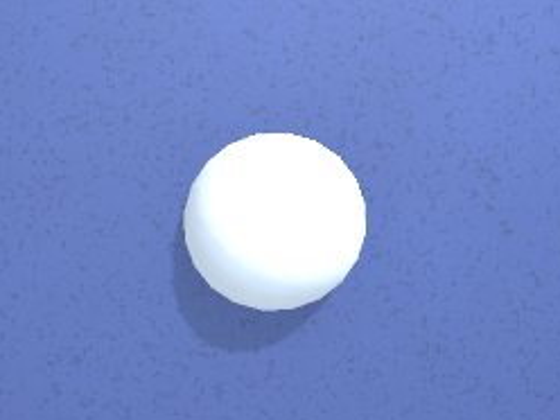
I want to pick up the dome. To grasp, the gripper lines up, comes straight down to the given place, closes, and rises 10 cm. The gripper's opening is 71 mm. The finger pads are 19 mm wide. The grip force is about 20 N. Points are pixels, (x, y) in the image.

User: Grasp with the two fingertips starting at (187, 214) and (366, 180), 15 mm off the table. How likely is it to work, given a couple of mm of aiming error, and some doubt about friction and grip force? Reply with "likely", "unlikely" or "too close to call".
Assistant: too close to call
